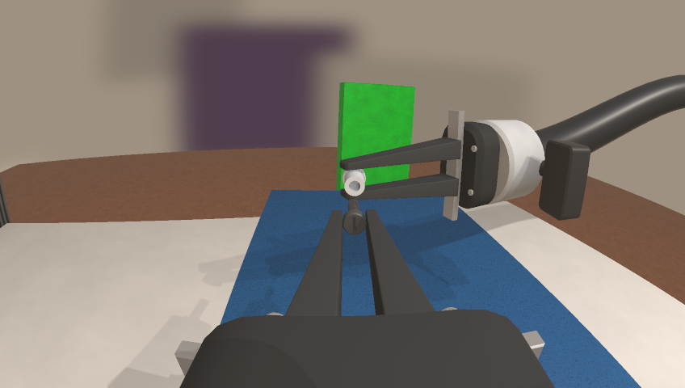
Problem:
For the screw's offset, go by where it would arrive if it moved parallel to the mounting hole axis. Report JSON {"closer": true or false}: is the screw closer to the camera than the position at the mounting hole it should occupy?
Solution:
{"closer": false}
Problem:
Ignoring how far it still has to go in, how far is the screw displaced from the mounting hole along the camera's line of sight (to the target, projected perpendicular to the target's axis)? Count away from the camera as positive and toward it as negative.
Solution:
+4.2 mm
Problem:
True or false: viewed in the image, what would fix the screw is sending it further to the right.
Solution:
True
